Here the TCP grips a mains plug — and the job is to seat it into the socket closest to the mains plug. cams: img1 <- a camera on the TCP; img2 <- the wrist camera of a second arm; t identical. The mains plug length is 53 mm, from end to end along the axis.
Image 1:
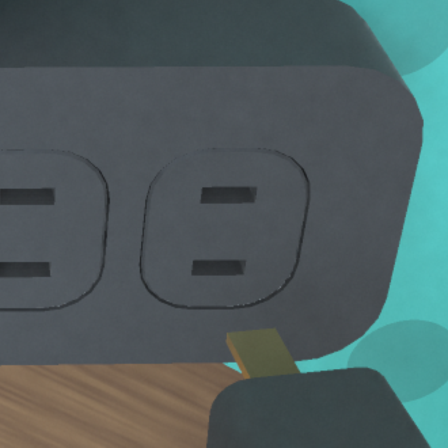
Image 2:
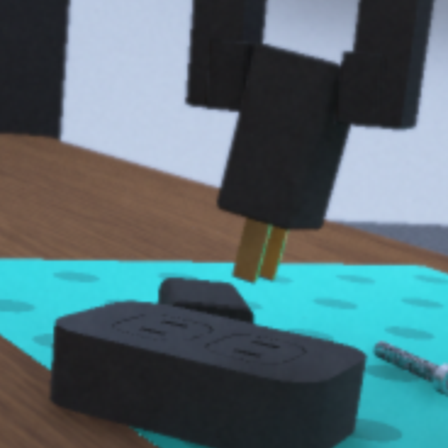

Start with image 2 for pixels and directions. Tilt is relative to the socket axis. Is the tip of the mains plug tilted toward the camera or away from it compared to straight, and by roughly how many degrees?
Toward the camera, 2°
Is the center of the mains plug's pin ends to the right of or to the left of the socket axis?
left
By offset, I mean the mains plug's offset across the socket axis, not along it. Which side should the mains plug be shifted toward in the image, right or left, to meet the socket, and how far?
Right, 3.1 mm
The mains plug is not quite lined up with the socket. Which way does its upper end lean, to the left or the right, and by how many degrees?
To the right, 8°
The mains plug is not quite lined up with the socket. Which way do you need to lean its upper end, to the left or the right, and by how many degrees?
To the left, 8°
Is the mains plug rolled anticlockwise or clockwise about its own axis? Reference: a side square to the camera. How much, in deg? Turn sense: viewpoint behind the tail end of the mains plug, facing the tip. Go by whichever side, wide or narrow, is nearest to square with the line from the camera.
clockwise, 21°
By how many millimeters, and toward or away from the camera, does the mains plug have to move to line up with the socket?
7.1 mm away from the camera.
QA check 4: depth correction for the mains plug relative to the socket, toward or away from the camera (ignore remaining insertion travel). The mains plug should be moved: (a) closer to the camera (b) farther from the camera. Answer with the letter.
b
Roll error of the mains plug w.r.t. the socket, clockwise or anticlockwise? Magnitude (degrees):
anticlockwise, 1°
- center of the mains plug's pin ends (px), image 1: [245, 372]
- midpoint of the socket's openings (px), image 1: [223, 232]
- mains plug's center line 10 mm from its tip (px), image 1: [272, 427]
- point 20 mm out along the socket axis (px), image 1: [255, 331]
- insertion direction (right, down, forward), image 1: [-0.03, -0.50, 0.87]
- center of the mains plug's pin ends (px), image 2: [253, 279]
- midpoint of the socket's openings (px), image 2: [256, 348]
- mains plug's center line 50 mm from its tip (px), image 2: [308, 73]
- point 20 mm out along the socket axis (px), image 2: [266, 272]
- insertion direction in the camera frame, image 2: [-0.12, 0.93, 0.35]
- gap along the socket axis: 19.2 mm
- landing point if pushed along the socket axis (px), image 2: [243, 353]
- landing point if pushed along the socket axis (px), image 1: [215, 275]
